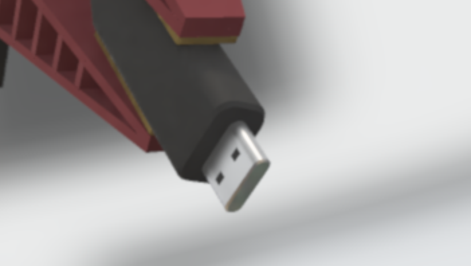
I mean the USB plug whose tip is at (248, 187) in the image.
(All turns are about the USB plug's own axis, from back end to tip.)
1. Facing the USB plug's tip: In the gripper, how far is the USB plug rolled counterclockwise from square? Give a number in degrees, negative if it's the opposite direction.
-15
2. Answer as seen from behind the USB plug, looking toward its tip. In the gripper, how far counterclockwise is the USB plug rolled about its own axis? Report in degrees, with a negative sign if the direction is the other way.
15
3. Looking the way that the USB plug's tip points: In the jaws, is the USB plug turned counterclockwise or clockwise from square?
counterclockwise
